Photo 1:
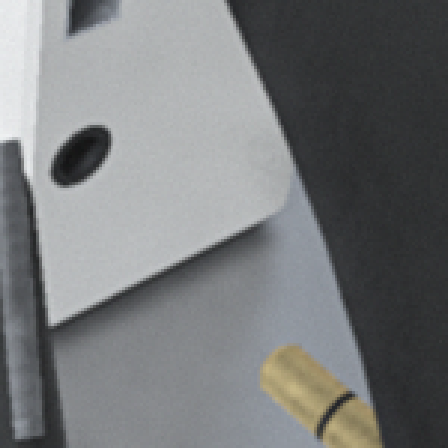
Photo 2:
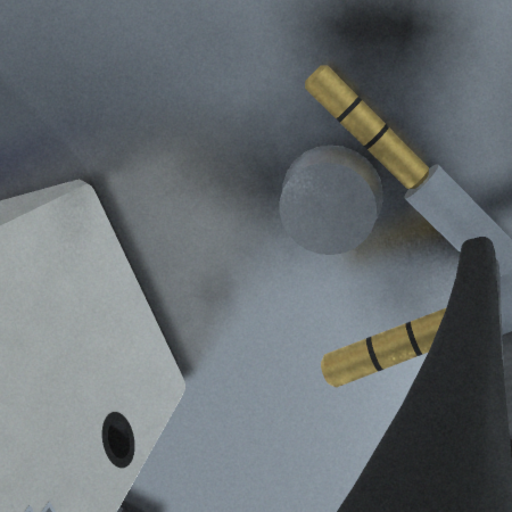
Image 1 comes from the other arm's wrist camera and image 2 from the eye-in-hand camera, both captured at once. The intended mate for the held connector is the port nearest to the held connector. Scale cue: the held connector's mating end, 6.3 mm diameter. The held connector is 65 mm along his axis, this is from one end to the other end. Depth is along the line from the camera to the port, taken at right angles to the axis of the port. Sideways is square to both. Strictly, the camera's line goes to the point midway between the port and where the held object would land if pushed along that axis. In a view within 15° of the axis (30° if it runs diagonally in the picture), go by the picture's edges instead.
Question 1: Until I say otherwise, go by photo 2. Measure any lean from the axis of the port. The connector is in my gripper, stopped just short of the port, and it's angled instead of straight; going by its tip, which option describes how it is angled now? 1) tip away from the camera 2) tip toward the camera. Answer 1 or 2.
1
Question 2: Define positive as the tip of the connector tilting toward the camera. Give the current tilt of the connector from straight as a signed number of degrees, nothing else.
-2
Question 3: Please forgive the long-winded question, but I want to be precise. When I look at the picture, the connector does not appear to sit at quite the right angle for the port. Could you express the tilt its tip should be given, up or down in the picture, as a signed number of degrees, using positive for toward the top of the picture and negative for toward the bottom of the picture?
+4°
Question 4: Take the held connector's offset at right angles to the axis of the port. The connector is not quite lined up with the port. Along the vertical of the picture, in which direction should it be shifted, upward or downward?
Downward
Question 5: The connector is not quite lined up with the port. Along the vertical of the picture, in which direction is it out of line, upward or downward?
Upward
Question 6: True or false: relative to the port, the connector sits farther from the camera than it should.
True
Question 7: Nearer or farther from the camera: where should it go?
nearer
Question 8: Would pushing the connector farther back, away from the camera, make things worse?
Yes
